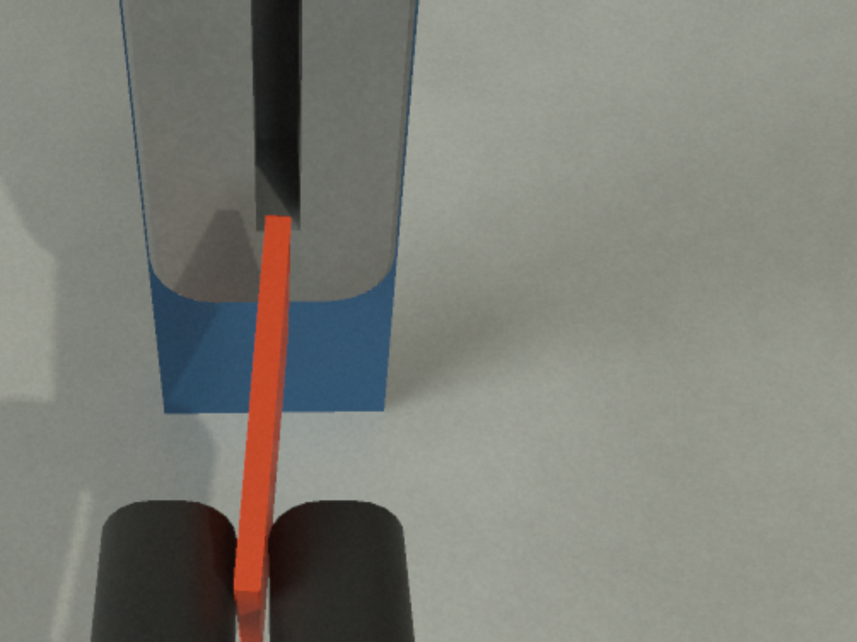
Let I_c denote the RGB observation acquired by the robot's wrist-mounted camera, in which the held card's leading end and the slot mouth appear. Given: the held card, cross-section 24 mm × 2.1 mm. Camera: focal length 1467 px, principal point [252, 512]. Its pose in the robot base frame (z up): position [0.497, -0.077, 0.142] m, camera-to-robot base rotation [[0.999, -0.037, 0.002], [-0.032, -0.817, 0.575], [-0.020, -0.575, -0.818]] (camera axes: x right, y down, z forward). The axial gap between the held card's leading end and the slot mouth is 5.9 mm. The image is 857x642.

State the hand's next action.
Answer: Tilt the held card's rear end 5 deg right and 19 deg toward the camera, pivoting on its leading end. Move the held card 12.9 mm toward the camera. Then push it straight in.
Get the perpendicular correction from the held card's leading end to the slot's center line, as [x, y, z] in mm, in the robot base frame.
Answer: [0.1, 0.0, 12.9]
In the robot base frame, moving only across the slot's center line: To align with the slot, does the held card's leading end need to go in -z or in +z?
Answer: +z
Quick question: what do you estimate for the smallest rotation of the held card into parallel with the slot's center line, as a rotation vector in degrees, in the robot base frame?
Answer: [-19, 1, 5]
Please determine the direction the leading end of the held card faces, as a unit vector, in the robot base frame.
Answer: [0.12, 0.94, 0.33]
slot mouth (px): [277, 120]
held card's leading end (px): [278, 276]
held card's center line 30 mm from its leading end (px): [251, 598]
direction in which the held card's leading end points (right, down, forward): [0.08, -0.96, 0.27]
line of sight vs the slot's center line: 40 deg
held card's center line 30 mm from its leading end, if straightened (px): [282, 551]
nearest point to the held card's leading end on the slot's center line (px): [278, 166]
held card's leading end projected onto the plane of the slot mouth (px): [277, 230]
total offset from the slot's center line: 12.9 mm
